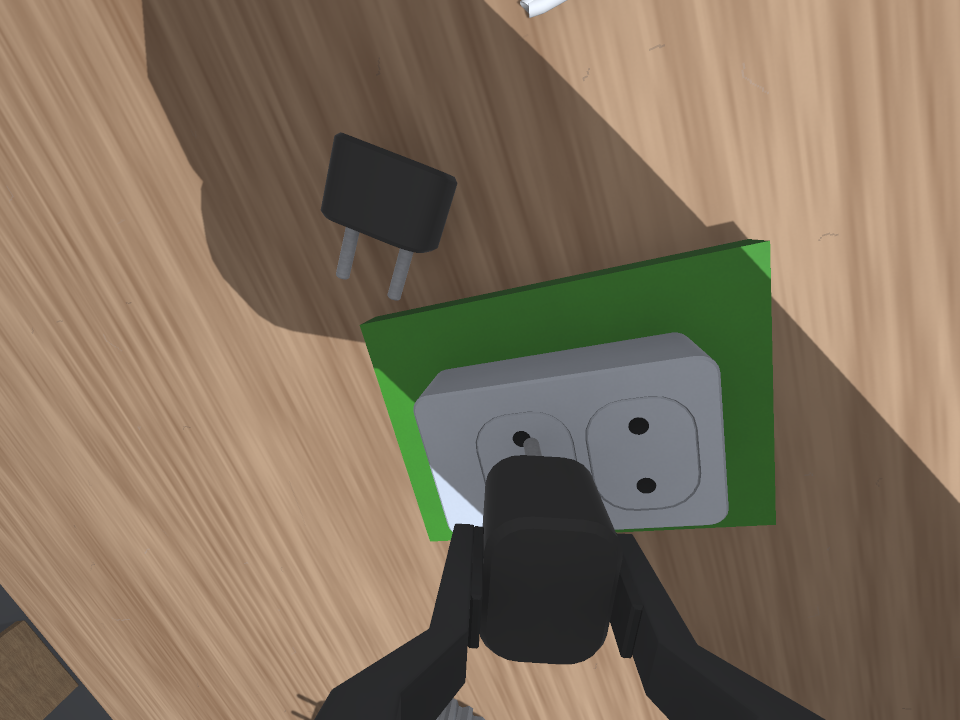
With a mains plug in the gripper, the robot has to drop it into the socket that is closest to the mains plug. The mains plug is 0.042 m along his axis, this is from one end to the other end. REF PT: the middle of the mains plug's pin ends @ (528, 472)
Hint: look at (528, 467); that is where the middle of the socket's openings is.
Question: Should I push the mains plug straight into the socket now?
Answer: No. Tilt the mains plug's back end 9 degrees left and 3 degrees away from the camera, pivoting on its tip. Turn it 16 degrees counterclockwise, as seen from its back end. Then push it straight in.
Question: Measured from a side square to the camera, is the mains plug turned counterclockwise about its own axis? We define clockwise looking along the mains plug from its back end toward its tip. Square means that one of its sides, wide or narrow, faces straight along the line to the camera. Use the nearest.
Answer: No
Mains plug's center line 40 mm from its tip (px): (547, 591)
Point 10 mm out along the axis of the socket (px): (525, 488)
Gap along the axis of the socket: 2.6 mm
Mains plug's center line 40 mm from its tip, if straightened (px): (513, 593)
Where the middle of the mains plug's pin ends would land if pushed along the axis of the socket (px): (528, 467)
